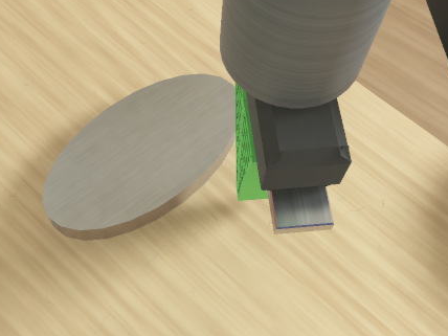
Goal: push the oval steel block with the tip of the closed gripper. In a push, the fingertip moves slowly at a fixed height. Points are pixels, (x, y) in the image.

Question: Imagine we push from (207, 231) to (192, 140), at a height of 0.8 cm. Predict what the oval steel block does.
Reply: It slides, and turns counterclockwise by about 30° (seen from above).
